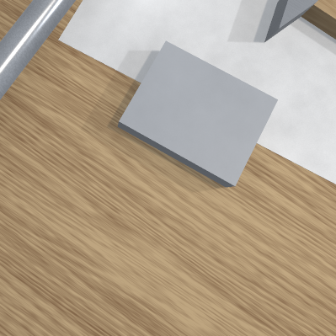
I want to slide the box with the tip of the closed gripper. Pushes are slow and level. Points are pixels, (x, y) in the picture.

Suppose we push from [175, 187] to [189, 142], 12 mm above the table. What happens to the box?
It slides along with almost no turn.
